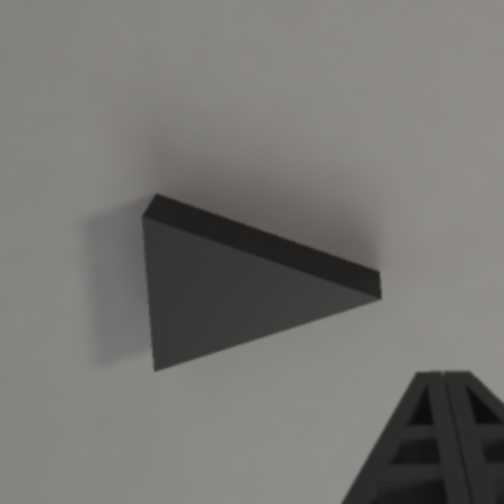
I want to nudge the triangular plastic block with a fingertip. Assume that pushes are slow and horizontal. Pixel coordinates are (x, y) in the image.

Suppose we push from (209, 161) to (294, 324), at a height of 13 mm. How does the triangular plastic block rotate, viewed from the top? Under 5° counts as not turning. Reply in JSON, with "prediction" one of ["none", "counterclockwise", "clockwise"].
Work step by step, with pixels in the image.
In the image, it goes mostly down.
The center of mass is at (230, 283). Projected to the push's height, it's at (228, 290).
The push's line passes right of the center of mass.
Pushing down, right of the center of mass, turns it clockwise.
Answer: {"prediction": "clockwise"}
